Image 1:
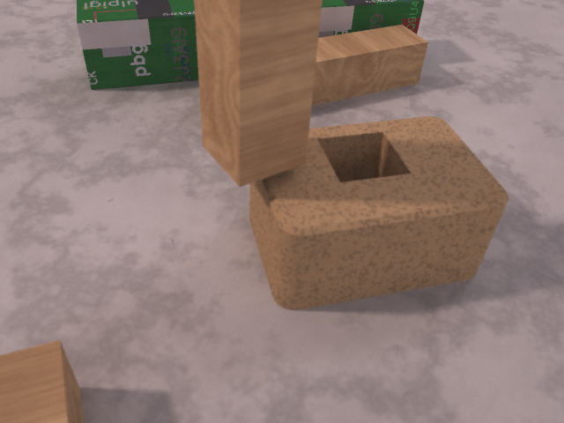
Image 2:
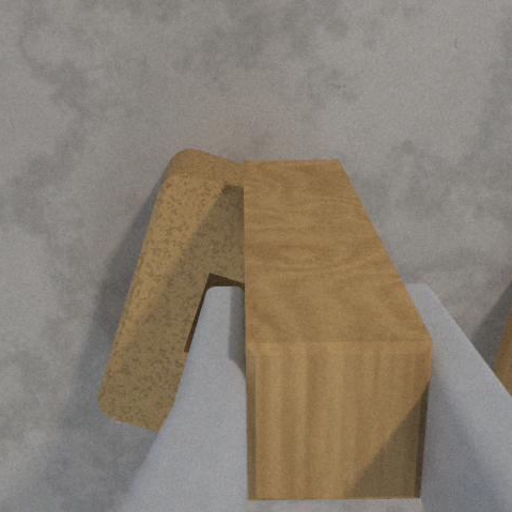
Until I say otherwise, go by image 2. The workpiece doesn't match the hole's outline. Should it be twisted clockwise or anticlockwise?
clockwise

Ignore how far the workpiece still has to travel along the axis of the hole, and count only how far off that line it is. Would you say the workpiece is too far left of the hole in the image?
No

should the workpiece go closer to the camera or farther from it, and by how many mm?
farther from the camera, 33.3 mm

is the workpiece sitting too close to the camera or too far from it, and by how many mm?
too close to the camera, 33.3 mm

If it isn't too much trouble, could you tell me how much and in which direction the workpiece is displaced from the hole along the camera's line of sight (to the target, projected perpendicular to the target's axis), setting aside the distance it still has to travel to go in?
33.3 mm toward the camera
